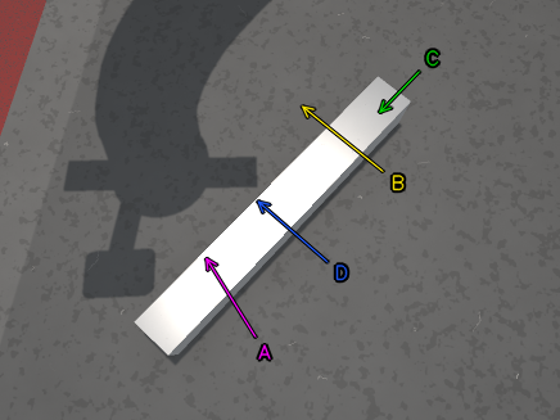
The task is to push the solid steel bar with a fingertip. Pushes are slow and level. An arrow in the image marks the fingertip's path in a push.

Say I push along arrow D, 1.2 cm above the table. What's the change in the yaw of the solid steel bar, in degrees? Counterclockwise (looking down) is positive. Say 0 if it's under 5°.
-18
